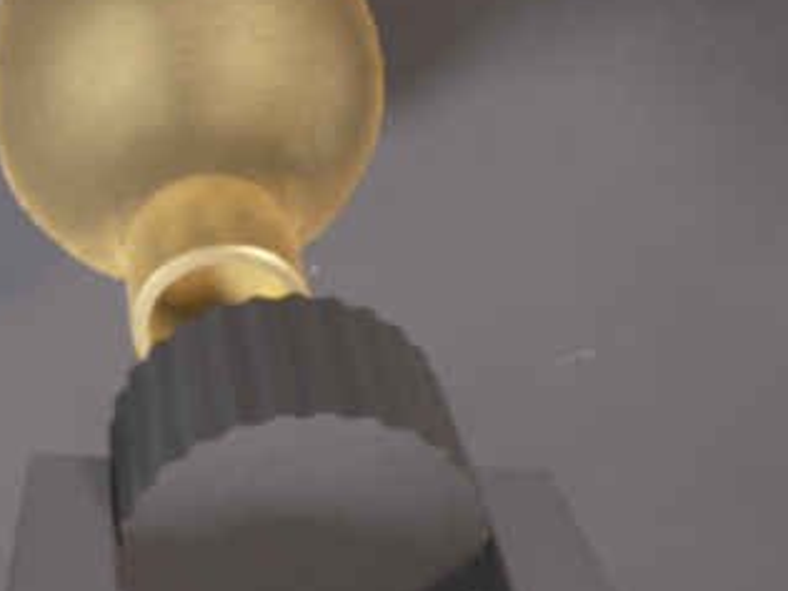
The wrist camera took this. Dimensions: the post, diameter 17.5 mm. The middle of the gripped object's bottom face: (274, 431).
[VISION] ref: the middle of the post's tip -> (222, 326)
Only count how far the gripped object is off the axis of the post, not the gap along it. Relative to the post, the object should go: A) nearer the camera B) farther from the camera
B

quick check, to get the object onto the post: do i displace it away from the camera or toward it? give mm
away from the camera, 9.1 mm

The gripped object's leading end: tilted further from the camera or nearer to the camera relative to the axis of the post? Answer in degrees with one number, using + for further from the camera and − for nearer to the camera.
0
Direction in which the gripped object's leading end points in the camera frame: [0.01, -0.59, 0.81]
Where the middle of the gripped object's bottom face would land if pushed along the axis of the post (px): (235, 241)
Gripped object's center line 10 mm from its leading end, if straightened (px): (293, 524)

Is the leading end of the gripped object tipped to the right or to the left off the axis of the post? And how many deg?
0 degrees

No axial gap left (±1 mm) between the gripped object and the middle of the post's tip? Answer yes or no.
No
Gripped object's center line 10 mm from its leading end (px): (293, 524)
